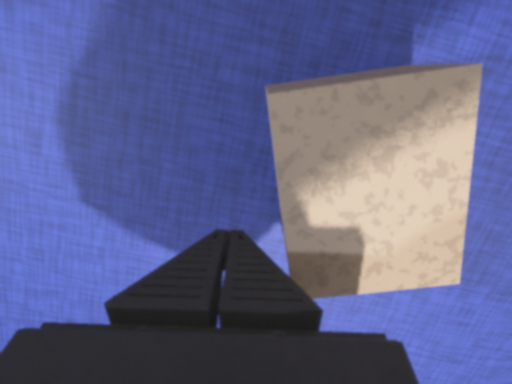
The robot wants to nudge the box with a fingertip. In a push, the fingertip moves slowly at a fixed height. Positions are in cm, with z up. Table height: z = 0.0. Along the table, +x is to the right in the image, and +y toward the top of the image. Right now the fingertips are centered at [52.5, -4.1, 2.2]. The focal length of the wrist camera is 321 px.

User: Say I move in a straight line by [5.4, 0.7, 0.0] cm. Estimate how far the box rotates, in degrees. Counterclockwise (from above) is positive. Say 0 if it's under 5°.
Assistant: 46

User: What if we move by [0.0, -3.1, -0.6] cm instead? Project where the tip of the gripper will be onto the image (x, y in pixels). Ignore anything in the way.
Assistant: [232, 289]

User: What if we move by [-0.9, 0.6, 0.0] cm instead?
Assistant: [205, 223]

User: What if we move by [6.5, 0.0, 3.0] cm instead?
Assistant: [422, 282]

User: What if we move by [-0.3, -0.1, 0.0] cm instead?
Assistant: [221, 237]
